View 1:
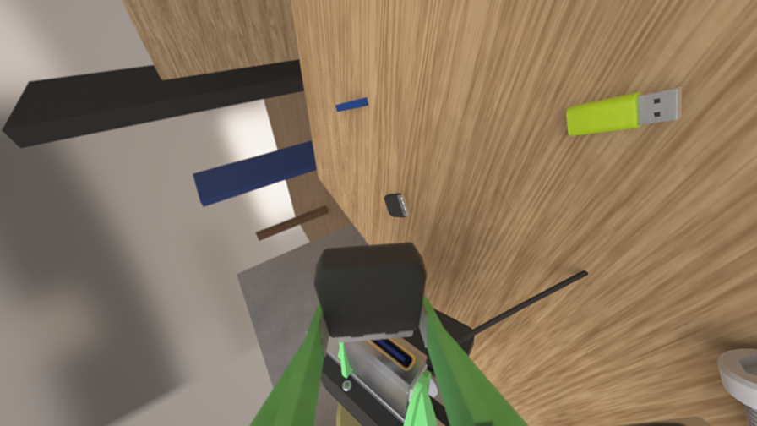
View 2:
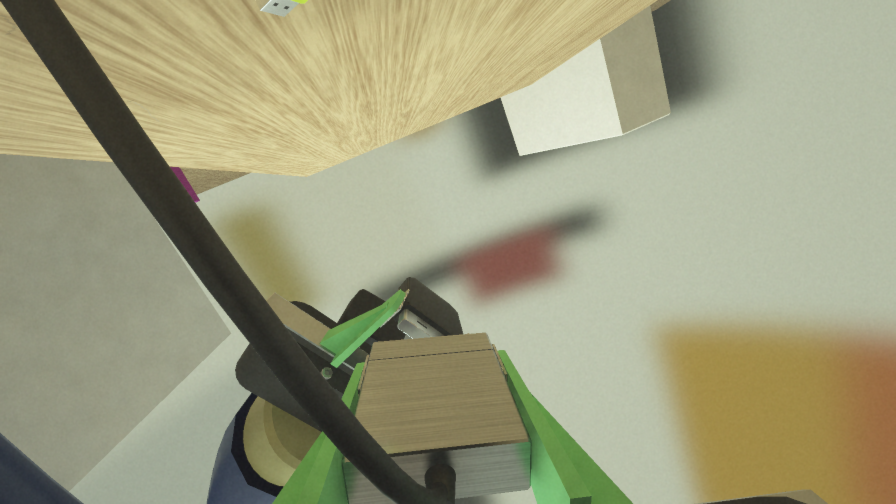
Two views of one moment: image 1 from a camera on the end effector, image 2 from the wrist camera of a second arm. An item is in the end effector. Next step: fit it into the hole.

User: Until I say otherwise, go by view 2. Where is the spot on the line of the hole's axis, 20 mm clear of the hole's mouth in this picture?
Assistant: [429, 324]
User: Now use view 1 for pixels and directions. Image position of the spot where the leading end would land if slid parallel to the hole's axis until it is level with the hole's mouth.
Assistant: [375, 348]
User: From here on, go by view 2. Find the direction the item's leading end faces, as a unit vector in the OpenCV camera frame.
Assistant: [0.09, 0.25, -0.97]
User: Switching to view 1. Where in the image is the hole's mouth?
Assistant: [381, 341]
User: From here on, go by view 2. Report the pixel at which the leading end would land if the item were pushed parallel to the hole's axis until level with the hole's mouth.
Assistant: [432, 364]
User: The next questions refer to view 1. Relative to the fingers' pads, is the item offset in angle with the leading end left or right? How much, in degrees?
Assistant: 0 degrees
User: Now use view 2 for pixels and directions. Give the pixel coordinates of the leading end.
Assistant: [431, 344]
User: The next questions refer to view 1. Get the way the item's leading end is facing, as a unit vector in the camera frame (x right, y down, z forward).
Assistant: [0.02, 0.75, 0.66]
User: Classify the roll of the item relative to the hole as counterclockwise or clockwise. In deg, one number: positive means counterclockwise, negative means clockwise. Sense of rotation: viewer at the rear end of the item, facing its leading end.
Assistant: 43
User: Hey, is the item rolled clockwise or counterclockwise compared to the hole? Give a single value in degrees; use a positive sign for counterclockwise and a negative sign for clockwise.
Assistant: 43
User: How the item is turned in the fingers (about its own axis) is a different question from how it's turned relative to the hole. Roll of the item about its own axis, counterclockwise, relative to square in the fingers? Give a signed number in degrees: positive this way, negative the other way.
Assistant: 0
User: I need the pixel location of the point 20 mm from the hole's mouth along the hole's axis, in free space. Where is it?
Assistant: [380, 315]
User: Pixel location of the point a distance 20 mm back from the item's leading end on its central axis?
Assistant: [372, 303]
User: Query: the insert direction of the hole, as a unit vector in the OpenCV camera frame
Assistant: [0.02, 0.75, 0.66]
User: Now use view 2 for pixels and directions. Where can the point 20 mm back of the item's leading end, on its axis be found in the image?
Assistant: [429, 318]
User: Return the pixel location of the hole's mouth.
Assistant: [431, 355]
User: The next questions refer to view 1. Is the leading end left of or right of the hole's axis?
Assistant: left
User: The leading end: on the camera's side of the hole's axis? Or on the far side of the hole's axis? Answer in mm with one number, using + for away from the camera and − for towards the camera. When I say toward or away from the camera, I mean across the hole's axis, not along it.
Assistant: -2.5
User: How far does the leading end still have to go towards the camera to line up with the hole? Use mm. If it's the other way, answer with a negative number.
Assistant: -2.5
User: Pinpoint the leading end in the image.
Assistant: [374, 333]
